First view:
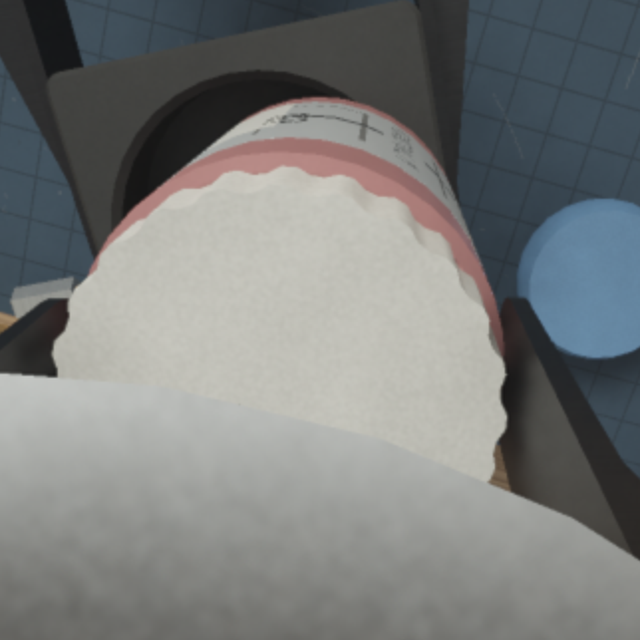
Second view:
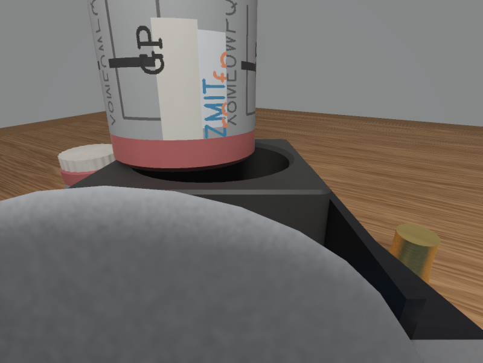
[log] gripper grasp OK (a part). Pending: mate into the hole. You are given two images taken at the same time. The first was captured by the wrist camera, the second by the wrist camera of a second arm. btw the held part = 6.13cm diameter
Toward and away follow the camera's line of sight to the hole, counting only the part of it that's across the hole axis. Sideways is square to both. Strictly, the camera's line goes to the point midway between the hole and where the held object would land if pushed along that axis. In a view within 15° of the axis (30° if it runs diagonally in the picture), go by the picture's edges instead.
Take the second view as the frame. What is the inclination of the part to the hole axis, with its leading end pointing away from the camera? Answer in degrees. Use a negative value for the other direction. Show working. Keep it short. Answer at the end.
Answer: Leading end at (187, 152)
50 mm back along its center line: (178, 28)
If it were straight, that would be at (178, 28)
The difference has a component of 0.0 px closer to the camera
At about 0.57 px/mm, that's 0.0 / 0.57 = 0.0 mm
Its tail end leans asin(0.0 / 50) = 0° that way
So: 0
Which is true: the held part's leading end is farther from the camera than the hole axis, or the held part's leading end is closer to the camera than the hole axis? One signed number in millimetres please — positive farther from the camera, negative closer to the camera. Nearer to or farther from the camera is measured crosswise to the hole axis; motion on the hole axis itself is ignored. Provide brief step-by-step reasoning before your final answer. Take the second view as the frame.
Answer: The second view: leading end at (187, 152), hole at (214, 155)
The first view: leading end at (323, 237), hole at (267, 235)
Let g be the gap along the axis, d the offset away from the second view's camera, and s the offset to the right in the second view
s ≈ -11.8 mm
In the second view it looks 1.5 mm out along the axis: 0.97 g + 0.24 d + 0.01 s = 1.5
In the first view it looks 11.3 mm across the axis (right is positive): 0.75 d - 0.66 s = 11.3
Solving: g = 0.5 mm, d = 4.7 mm
So: +4.7
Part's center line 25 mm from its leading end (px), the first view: (315, 269)
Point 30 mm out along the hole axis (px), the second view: (211, 84)
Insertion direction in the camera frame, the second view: [0.00, 0.94, 0.34]
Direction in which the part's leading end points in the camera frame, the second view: [0.00, 0.94, 0.34]
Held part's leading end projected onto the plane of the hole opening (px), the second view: (188, 153)
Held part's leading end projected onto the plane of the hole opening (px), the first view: (323, 237)
